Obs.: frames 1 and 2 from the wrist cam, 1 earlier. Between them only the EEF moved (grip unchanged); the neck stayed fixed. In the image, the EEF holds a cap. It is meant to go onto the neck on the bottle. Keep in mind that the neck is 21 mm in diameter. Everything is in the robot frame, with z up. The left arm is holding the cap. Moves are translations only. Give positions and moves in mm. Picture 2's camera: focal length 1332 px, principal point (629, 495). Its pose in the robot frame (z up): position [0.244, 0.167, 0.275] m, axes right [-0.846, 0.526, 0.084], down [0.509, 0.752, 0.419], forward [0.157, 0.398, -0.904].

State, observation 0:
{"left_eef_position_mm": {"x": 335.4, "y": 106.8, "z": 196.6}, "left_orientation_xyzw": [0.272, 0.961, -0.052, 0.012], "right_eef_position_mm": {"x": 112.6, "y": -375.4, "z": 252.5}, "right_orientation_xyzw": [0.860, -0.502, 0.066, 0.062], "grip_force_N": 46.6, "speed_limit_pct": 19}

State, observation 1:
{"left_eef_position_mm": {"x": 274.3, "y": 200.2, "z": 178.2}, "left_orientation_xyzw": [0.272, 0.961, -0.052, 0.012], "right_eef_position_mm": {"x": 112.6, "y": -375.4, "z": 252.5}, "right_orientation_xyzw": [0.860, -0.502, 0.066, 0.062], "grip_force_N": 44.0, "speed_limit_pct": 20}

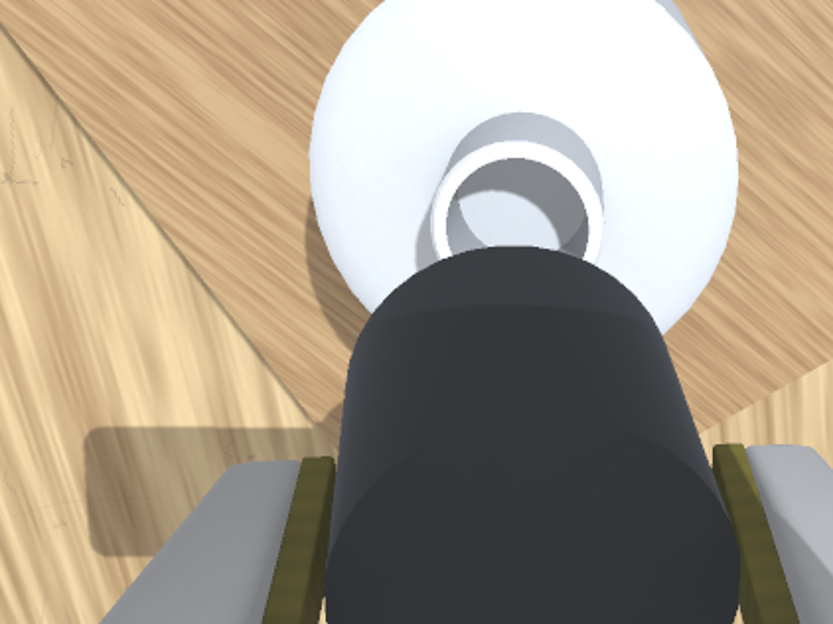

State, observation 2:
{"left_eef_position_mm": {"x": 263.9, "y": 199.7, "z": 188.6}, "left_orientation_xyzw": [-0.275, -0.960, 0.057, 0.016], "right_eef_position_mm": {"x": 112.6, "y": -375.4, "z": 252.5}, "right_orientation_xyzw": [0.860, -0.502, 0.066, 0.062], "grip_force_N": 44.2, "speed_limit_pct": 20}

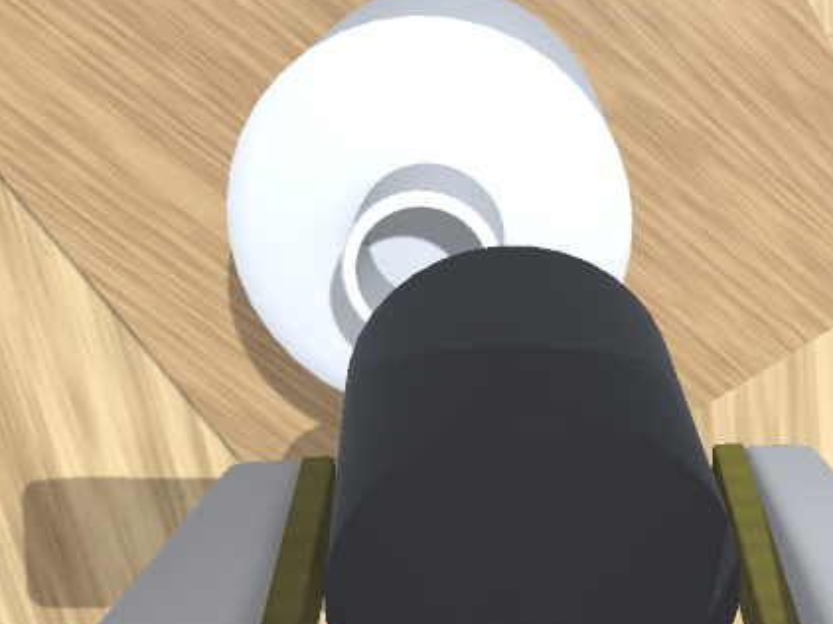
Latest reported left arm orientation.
[-0.275, -0.960, 0.057, 0.016]

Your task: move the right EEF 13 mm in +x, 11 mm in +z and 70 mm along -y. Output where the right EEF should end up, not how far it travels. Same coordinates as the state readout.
{"x": 125.6, "y": -445.4, "z": 263.5}

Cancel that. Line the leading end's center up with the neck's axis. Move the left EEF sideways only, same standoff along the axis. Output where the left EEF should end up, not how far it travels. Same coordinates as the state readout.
{"x": 278.4, "y": 201.3, "z": 188.6}

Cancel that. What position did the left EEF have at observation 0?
{"x": 335.4, "y": 106.8, "z": 196.6}
